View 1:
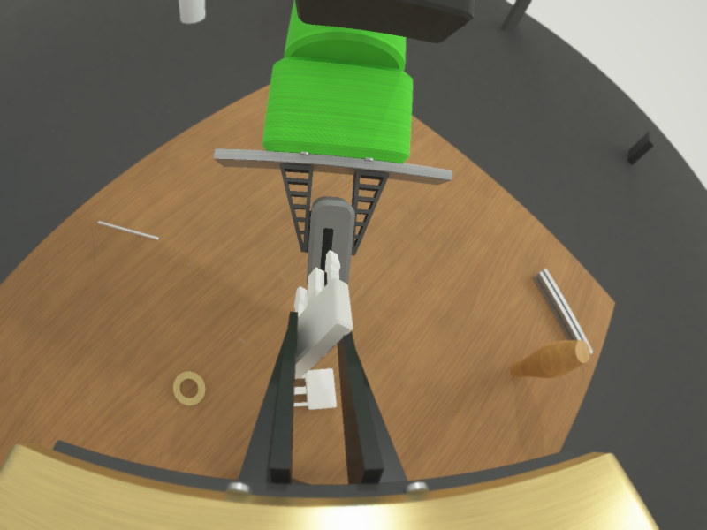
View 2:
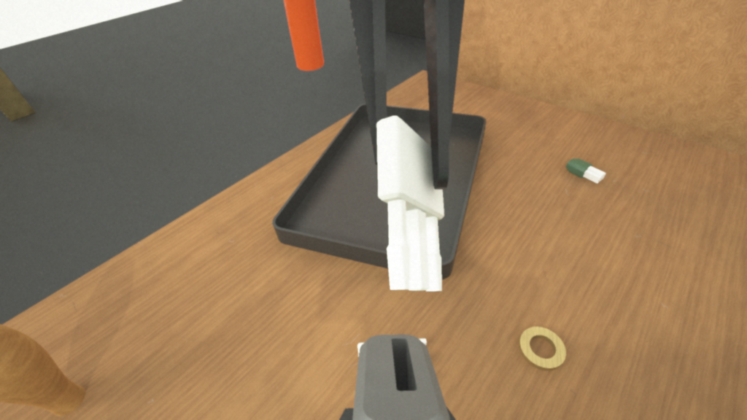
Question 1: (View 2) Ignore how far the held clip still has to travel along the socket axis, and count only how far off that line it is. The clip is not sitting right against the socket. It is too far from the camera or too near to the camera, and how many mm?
Too far from the camera, by 2.7 mm.
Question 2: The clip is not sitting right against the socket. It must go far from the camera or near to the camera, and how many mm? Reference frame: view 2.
Near to the camera, by 2.7 mm.
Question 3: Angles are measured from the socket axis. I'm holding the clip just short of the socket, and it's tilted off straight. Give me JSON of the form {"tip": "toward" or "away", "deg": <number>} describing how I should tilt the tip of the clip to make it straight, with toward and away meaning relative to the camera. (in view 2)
{"tip": "away", "deg": 18.2}
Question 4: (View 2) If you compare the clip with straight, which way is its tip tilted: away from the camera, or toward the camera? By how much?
Toward the camera, 18.2 degrees
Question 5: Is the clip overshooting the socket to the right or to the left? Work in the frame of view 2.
right
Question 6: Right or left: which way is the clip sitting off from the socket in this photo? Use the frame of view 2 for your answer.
right
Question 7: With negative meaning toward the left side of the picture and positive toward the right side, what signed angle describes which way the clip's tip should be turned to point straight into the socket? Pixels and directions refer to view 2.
-1.9°
